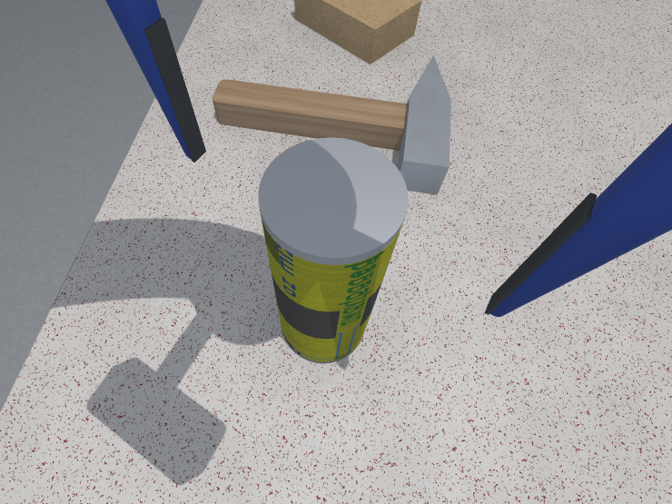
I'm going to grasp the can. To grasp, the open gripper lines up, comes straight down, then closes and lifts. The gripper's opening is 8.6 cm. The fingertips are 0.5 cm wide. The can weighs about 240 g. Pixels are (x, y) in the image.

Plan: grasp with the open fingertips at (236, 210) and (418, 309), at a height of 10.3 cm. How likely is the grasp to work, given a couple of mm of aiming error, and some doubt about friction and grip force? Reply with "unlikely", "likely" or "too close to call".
too close to call
